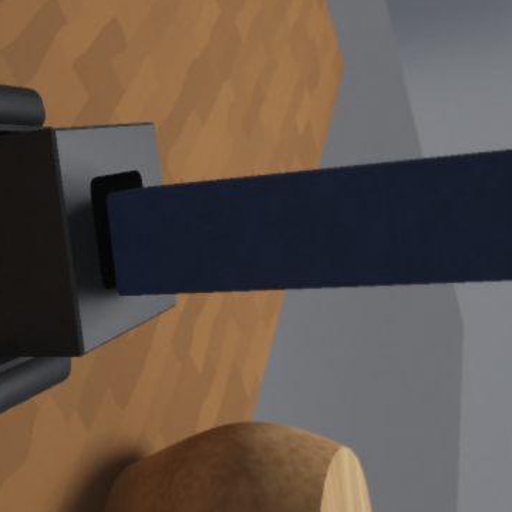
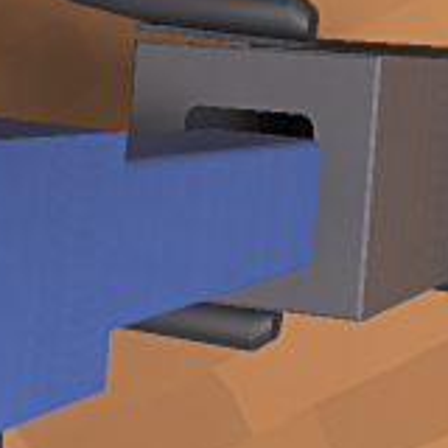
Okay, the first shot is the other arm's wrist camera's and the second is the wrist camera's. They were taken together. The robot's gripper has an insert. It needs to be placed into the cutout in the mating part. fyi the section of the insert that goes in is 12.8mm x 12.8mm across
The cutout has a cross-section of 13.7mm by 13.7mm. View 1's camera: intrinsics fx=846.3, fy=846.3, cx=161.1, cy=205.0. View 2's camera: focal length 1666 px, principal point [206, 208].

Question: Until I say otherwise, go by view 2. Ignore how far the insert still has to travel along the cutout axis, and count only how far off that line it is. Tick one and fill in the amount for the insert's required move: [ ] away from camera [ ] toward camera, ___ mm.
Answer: Away from camera, 1.1 mm

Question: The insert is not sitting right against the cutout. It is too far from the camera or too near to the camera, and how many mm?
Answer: Too near to the camera, by 1.1 mm.

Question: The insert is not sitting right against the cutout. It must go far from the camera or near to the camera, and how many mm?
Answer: Far from the camera, by 1.1 mm.

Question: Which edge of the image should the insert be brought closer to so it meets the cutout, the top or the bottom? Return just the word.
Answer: top
